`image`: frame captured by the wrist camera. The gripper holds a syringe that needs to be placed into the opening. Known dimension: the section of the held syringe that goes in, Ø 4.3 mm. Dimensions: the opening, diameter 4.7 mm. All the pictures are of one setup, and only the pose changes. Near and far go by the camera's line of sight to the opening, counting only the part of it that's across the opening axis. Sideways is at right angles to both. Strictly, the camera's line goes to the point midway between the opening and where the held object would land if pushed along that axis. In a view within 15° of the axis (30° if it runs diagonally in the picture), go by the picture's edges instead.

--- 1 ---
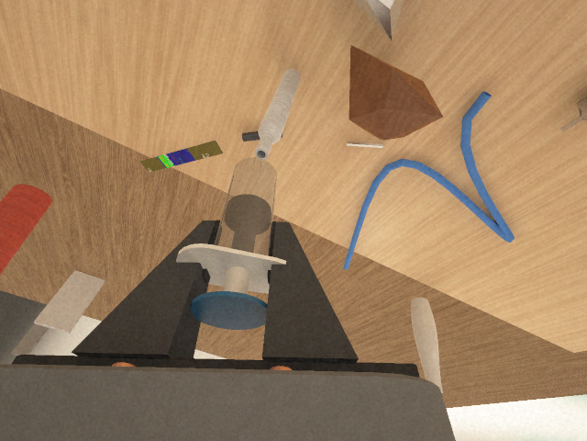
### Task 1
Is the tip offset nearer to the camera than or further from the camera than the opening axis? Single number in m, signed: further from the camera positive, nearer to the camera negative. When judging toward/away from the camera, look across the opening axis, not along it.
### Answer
+0.0007
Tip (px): (258, 157)
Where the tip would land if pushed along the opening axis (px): (259, 154)
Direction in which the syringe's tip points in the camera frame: [0.02, -0.74, 0.67]

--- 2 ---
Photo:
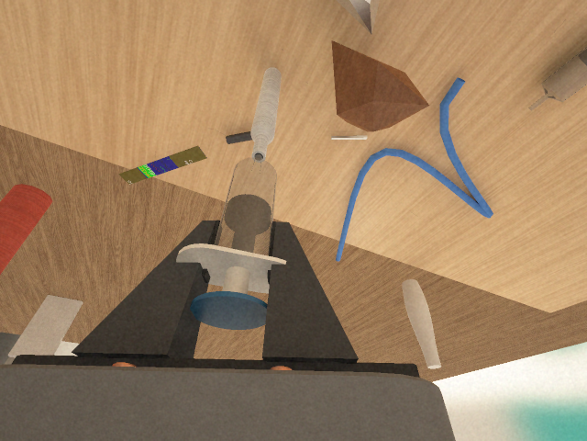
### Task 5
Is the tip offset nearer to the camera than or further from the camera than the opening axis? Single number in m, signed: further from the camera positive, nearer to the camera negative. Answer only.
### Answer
0.0000
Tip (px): (258, 157)
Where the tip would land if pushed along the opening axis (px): (258, 156)
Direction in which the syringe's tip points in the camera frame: [0.02, -0.74, 0.67]

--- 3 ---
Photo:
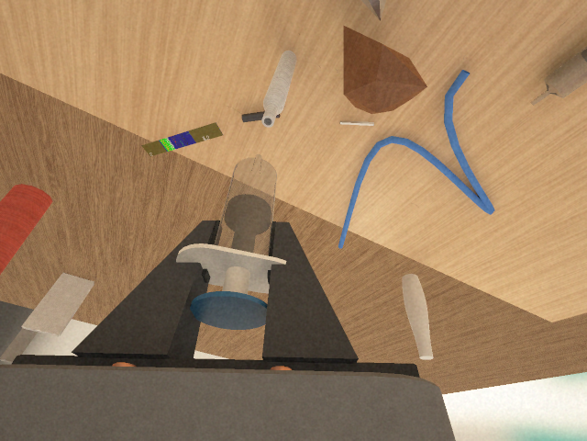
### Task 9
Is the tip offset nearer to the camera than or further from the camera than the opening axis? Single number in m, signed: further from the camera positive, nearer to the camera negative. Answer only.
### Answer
+0.0035
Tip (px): (258, 157)
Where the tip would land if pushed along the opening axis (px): (268, 127)
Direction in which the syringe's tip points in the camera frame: [0.02, -0.74, 0.67]
